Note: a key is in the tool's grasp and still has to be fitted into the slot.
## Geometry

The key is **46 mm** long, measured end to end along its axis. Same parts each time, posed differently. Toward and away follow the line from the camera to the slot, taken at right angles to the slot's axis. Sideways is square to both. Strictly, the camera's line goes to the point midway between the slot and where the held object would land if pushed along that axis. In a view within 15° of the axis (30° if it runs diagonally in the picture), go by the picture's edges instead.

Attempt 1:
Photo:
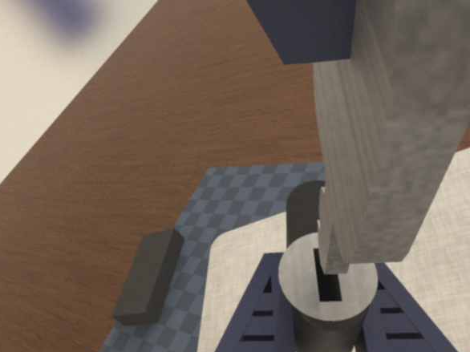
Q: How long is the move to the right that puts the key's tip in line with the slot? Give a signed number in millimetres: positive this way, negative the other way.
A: 0
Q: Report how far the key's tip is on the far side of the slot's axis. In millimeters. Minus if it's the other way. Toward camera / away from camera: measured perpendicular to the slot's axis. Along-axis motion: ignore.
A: 0
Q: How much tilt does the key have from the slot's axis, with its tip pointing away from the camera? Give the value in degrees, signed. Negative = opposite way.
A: 0
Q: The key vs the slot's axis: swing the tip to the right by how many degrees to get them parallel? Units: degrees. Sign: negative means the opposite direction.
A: 0
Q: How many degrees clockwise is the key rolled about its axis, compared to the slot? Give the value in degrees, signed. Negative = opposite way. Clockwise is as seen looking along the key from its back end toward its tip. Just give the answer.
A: 0
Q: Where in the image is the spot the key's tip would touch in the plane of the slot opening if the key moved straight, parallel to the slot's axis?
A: (327, 273)

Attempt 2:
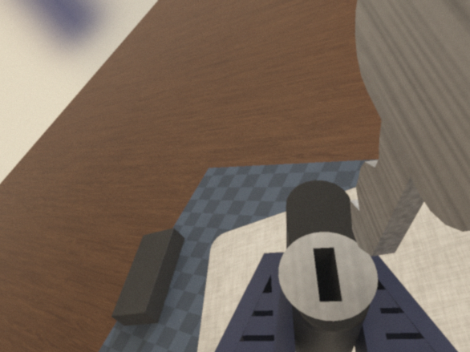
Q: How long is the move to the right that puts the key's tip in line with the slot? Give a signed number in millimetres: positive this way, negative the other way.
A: -4
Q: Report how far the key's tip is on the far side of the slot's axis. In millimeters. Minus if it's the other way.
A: 2
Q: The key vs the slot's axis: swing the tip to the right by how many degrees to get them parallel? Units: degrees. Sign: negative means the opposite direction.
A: 4
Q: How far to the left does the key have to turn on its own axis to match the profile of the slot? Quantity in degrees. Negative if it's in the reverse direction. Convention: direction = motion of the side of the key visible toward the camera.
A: 9
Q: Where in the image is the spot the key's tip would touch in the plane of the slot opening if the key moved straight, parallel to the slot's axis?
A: (356, 271)

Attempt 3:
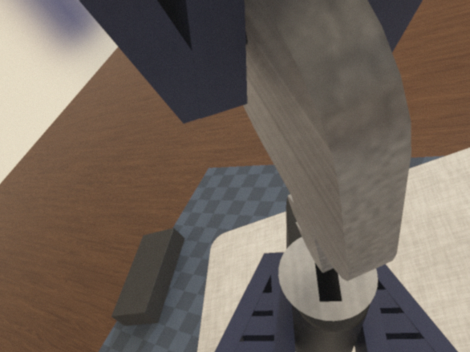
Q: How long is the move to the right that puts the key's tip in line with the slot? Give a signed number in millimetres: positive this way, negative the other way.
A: 1
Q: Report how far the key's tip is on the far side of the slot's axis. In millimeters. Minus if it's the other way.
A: 0
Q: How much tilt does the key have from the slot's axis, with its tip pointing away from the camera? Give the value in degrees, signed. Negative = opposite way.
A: 7
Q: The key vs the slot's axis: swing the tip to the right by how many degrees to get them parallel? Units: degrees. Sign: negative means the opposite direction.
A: -7
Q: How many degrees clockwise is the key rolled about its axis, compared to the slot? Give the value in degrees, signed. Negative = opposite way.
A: -20
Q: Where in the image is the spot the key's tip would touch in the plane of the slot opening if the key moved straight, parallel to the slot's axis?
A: (317, 269)

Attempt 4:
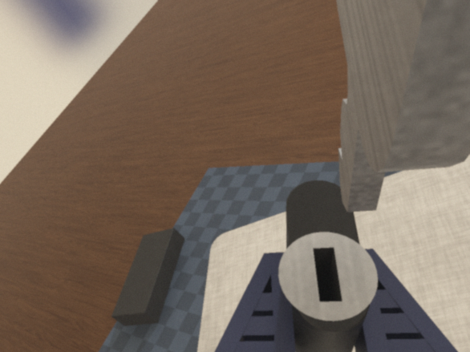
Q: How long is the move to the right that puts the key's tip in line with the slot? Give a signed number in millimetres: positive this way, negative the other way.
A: -1
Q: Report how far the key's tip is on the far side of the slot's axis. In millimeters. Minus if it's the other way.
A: 1
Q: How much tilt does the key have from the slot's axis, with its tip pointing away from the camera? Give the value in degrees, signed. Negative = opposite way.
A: 5
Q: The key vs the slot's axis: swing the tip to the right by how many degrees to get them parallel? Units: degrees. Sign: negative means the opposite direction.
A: -2
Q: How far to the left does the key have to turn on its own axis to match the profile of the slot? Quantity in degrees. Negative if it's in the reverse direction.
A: -1
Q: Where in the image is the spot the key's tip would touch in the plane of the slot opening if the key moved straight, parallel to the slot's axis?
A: (338, 270)

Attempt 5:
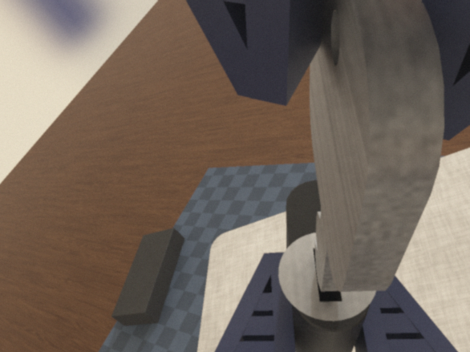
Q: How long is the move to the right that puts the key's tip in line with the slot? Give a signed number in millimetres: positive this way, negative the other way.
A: 0
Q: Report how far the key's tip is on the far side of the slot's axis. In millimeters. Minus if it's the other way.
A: 0
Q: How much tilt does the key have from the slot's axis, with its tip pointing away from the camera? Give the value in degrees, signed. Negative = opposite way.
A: 0
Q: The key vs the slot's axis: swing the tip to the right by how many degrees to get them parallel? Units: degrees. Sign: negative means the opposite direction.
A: 0
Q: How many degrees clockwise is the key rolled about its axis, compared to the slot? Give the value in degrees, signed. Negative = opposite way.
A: 0
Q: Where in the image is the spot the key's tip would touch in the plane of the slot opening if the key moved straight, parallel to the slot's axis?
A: (326, 273)

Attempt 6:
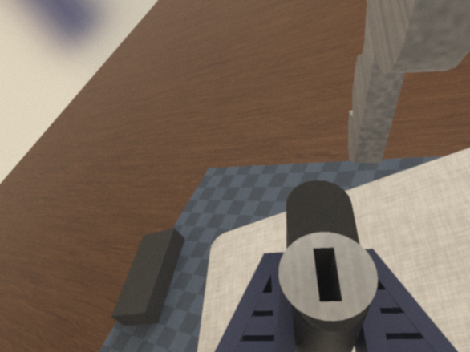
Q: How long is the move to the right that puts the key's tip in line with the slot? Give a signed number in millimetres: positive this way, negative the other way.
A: -1
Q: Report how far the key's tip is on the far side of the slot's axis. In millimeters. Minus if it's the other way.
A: 7
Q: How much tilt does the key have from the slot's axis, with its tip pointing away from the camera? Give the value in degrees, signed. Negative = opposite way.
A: 0
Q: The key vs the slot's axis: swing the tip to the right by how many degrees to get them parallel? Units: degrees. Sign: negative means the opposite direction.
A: 0
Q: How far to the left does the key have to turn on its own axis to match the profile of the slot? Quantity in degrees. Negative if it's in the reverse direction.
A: -5
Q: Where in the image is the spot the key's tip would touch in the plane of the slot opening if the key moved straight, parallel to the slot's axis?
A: (344, 235)

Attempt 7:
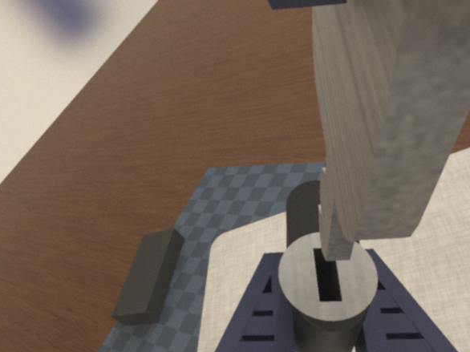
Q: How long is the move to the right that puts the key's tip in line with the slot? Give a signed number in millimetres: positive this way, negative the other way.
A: 0
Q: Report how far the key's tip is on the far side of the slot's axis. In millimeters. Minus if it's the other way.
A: 0
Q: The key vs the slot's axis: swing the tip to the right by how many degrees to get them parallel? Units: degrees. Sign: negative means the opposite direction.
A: 0
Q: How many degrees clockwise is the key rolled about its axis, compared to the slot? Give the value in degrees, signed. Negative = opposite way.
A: 0
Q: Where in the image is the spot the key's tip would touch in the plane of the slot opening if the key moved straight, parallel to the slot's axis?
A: (326, 274)
